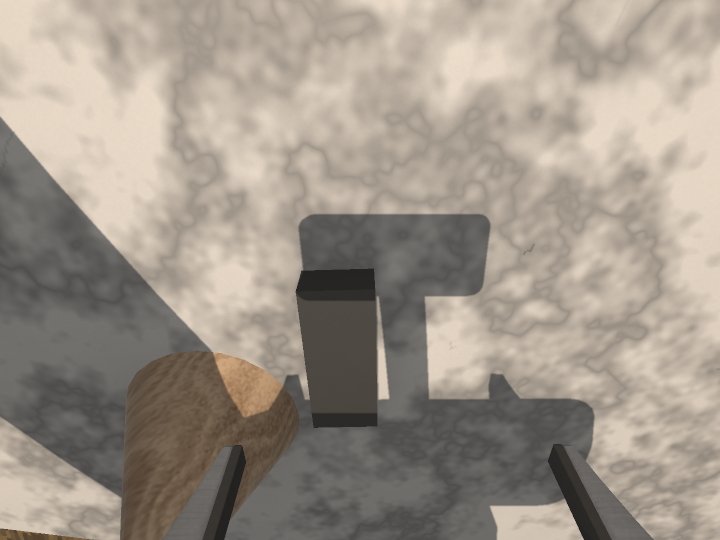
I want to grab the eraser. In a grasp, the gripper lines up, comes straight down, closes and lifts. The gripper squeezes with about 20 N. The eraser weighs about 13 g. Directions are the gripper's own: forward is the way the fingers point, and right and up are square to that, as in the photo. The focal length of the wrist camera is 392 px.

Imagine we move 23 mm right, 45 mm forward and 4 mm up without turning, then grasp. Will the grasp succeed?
No.
